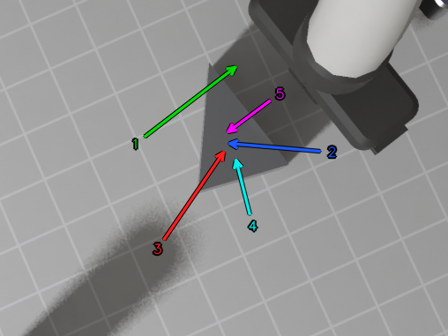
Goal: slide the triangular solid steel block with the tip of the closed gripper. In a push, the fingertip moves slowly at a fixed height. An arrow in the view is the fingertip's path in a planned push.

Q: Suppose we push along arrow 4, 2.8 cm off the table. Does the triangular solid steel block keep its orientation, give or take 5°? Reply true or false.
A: true
